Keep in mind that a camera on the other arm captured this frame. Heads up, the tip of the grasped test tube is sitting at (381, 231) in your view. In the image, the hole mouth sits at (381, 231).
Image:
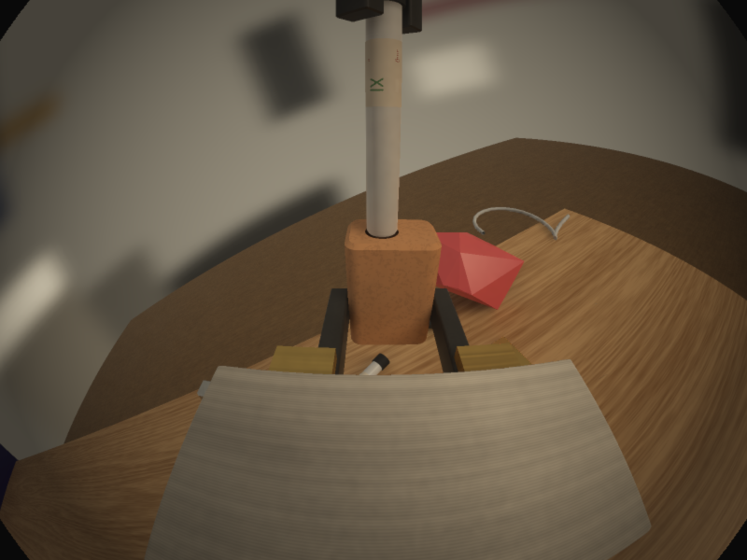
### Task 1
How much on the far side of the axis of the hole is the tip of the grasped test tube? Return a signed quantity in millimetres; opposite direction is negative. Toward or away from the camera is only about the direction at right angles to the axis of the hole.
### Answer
0
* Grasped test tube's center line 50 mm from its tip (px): (383, 85)
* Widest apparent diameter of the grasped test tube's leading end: 27 px
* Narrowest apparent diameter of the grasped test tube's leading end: 11 px
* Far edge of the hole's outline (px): (382, 224)
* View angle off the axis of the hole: 65 degrees

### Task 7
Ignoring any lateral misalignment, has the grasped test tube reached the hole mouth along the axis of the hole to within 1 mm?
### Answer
Yes
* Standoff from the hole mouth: 0 mm
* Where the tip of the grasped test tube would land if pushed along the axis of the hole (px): (381, 231)
